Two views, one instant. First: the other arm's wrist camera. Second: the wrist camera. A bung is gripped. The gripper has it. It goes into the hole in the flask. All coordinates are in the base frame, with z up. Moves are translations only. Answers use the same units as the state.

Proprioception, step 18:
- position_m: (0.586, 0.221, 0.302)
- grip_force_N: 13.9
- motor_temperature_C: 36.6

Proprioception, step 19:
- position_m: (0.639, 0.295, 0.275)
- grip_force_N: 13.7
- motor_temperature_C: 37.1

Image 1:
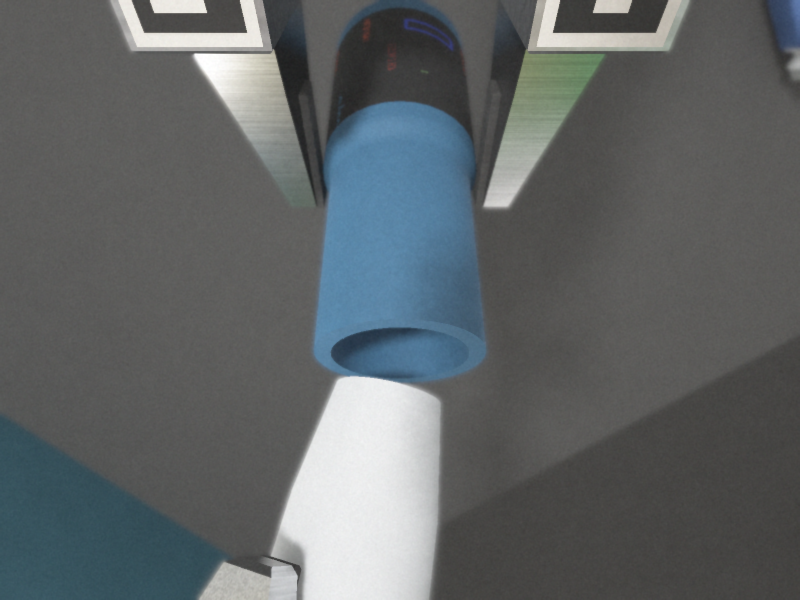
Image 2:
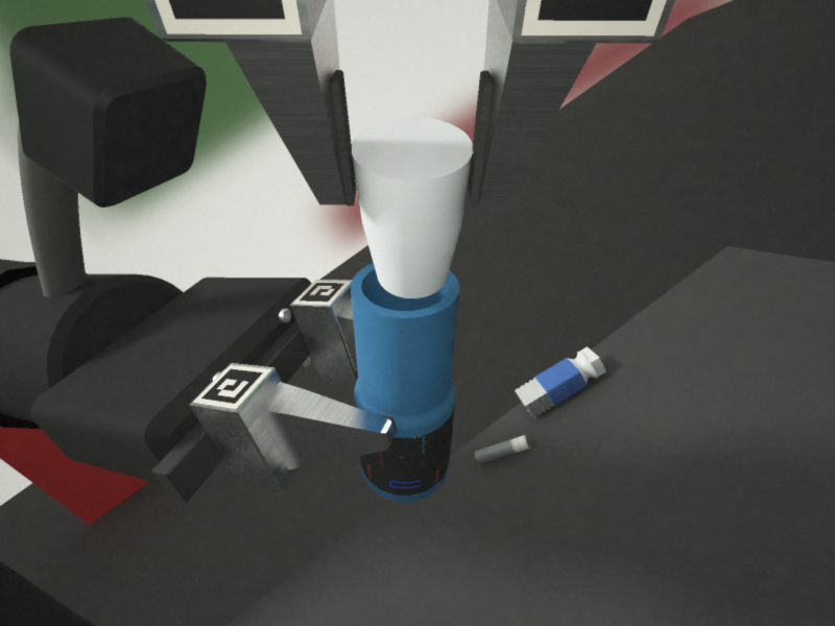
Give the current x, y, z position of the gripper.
(0.639, 0.295, 0.275)
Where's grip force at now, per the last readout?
13.7 N
